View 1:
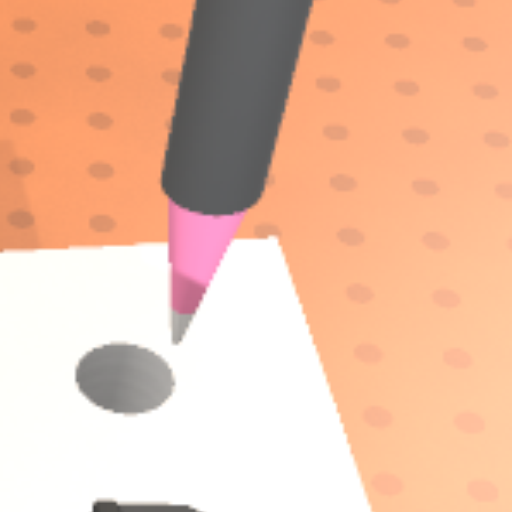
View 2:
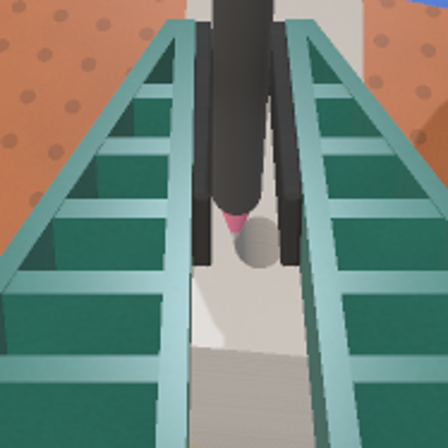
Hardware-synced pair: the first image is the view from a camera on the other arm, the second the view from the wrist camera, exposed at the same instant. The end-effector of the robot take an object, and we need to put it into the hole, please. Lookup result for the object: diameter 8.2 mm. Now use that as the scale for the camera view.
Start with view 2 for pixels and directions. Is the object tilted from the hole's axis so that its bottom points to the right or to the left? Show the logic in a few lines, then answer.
Bottom at (234, 236)
50 mm back along its center line: (239, 87)
If it were straight, that would be at (230, 82)
The difference has a component of 9.6 px to the right
At about 6.99 px/mm, that's 9.6 / 6.99 = 1.4 mm
Its rear end leans asin(1.4 / 50) = 2° that way, so its bottom points to the left
Answer: left

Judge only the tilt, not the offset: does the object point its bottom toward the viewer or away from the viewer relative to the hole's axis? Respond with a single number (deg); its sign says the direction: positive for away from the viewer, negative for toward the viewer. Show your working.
If it were straight, the object would be seen about 23° from end-on
It's seen about 23° from end-on
Its rear end leans 23 - 23 = 0°
Answer: 0

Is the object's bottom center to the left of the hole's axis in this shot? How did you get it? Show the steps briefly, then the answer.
Bottom at (234, 236), hole at (259, 242)
Gap along the axis ≈ 3.5 mm
Pushed straight in, it lands at (235, 245)
Its miss has a component of 24.2 px to the left
Scale that way ≈ 5.71 px/mm
Offset = 24.2 / 5.71 = 4.2 mm
Answer: yes

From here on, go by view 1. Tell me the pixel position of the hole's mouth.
(124, 378)

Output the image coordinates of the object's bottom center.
(176, 341)

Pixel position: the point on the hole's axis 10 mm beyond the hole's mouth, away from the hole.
(144, 297)

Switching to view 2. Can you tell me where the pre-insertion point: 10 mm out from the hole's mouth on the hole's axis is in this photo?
(259, 216)

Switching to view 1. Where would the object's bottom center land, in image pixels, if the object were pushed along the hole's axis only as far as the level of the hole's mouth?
(168, 368)
